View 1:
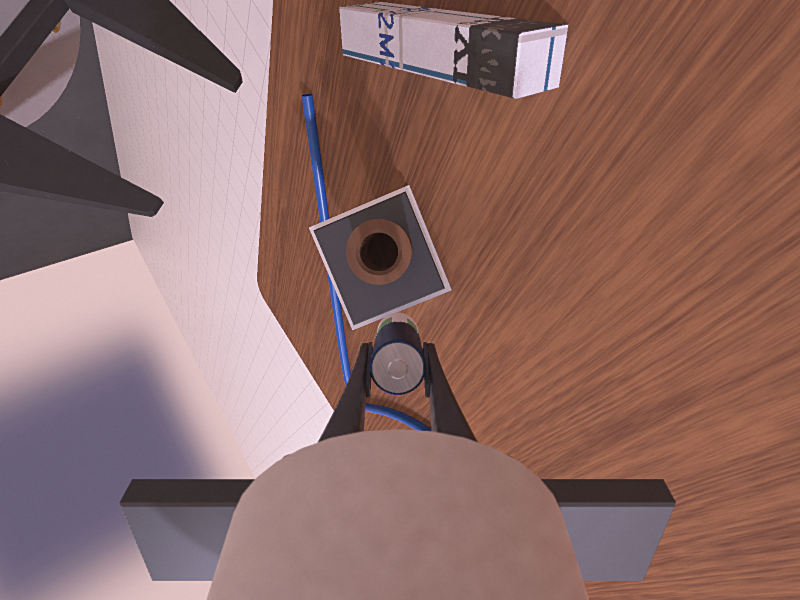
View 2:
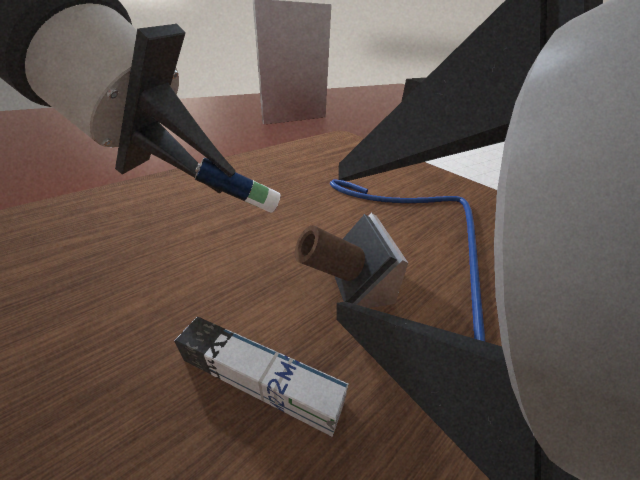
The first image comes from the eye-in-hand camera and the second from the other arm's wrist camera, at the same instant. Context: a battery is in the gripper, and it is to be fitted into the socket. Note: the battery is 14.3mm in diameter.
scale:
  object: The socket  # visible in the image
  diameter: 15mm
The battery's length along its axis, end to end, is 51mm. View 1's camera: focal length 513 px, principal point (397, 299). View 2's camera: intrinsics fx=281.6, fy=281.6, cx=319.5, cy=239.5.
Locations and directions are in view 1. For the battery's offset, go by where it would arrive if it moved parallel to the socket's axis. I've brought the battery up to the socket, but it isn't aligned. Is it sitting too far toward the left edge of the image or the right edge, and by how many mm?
The right edge, 8.2 mm
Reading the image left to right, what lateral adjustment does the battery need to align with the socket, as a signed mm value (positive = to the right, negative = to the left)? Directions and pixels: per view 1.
-8.2 mm
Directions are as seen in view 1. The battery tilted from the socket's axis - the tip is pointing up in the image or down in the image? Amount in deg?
0°
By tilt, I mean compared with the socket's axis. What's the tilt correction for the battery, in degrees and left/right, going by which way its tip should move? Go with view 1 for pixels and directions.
2° right
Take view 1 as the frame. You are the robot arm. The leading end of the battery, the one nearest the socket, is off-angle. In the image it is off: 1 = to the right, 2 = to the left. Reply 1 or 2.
2
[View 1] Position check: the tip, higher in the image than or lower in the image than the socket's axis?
lower
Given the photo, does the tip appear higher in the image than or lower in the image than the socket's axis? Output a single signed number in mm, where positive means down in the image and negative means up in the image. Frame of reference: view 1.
27.6
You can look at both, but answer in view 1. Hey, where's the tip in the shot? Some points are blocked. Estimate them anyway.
(397, 332)
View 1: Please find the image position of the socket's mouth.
(378, 252)
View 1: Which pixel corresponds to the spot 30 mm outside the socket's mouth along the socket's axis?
(371, 254)
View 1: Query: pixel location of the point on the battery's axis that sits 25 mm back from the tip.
(397, 347)
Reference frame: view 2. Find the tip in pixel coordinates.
(275, 202)
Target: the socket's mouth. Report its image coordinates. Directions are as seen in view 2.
(306, 243)
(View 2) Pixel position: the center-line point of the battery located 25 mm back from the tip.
(239, 186)
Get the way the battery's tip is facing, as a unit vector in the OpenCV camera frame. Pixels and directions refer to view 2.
[0.81, 0.34, 0.49]
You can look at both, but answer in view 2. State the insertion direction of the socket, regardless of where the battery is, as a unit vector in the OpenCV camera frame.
[0.78, 0.35, 0.51]
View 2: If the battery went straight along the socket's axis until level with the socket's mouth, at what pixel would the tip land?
(300, 215)
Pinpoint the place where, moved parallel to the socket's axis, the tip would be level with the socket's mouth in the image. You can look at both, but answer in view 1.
(399, 323)
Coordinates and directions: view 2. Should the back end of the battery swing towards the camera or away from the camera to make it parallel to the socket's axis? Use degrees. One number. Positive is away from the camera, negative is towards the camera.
-2
